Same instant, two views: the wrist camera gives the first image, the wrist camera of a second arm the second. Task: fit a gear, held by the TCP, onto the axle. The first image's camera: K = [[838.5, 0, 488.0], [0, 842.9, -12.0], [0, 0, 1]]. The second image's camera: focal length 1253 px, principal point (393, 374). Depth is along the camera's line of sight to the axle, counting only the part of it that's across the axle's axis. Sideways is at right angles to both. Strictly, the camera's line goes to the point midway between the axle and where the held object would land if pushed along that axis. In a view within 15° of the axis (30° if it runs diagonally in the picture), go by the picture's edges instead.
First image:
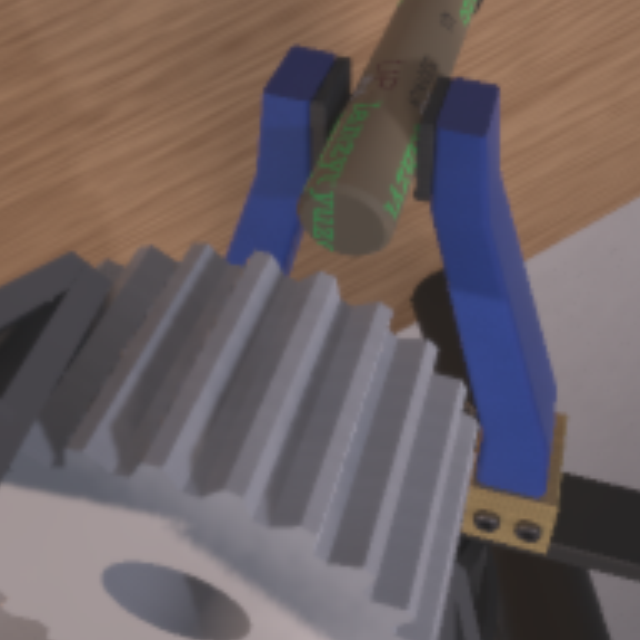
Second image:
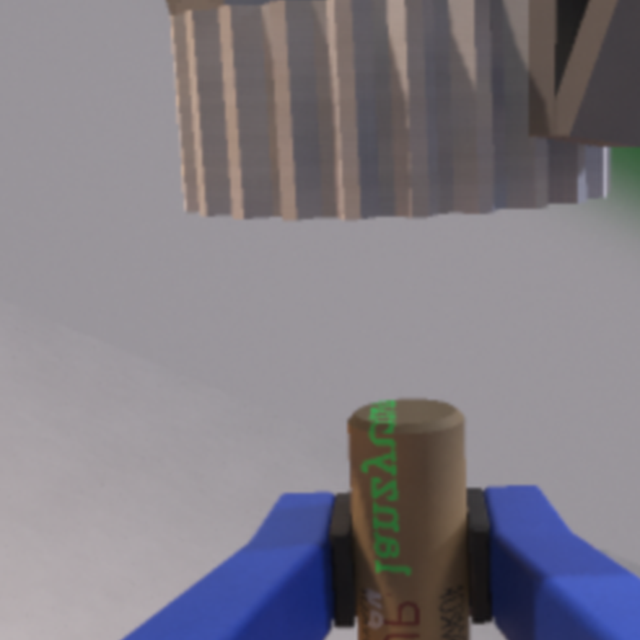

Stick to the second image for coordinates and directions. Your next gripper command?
It's lined up and straight, so guide it straight on.

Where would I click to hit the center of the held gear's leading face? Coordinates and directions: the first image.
(267, 394)

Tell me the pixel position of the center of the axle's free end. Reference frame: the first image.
(342, 225)

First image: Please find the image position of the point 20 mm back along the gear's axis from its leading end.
(176, 602)

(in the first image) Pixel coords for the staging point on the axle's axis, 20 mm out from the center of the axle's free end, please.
(284, 358)

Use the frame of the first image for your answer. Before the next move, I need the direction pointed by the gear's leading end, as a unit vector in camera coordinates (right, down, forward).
[0.18, -0.52, 0.83]

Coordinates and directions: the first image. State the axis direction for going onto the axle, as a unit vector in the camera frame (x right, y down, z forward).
[0.18, -0.52, 0.84]

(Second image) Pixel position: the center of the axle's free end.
(405, 410)

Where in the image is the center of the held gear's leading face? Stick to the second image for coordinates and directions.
(396, 198)

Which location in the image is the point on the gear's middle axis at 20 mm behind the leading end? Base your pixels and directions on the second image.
(389, 12)

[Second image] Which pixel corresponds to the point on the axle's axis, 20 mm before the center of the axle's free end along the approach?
(399, 238)

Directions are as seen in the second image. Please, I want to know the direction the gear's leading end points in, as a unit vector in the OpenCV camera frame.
[0.04, 0.98, 0.22]

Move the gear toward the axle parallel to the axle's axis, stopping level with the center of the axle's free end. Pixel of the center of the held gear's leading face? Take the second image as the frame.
(404, 410)

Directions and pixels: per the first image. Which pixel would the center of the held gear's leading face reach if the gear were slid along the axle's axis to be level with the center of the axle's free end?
(341, 224)

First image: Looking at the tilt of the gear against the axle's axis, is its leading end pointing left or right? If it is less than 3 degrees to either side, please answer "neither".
neither

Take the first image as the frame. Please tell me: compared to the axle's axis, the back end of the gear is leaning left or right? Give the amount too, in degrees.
0 degrees
